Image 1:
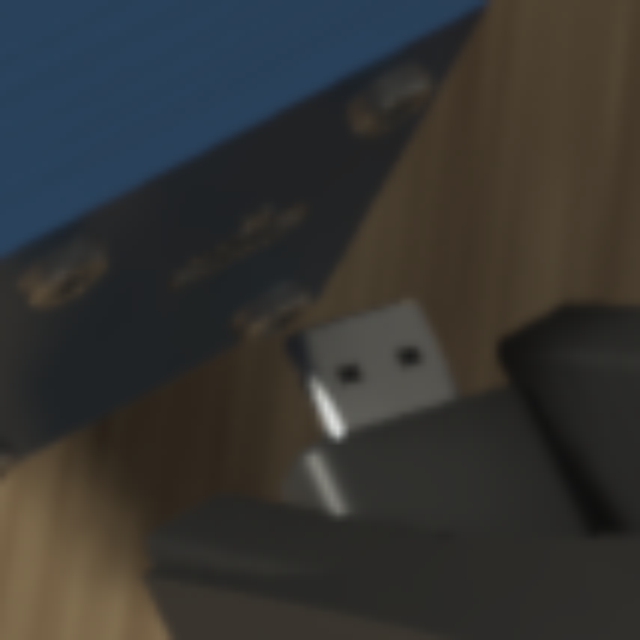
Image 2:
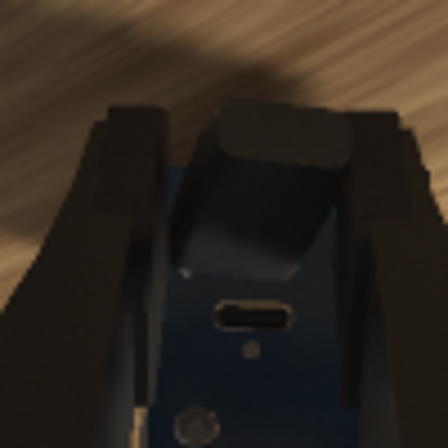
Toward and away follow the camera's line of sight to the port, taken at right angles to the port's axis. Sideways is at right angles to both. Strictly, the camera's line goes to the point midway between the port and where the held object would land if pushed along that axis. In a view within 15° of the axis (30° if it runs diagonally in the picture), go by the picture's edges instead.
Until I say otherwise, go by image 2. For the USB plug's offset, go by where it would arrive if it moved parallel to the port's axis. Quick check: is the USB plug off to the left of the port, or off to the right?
It's off to the left.
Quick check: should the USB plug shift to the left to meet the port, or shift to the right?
It should shift to the right.
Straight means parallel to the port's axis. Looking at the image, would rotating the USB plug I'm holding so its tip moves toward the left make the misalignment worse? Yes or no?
Yes
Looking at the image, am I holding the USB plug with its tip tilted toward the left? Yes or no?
Yes
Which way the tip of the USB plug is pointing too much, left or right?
It points too much to the left.
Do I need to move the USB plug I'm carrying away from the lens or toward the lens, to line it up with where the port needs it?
I need to move it toward the lens.
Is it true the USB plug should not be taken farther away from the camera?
Yes
